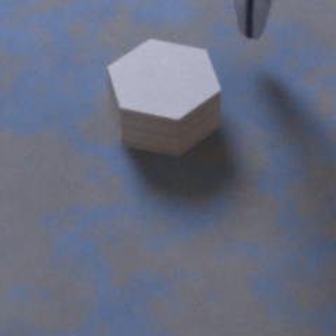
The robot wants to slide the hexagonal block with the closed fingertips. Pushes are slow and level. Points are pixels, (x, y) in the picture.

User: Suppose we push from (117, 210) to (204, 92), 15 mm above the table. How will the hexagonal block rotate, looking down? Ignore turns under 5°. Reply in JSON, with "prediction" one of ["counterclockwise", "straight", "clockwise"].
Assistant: {"prediction": "counterclockwise"}

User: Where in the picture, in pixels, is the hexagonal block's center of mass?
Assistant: (164, 96)
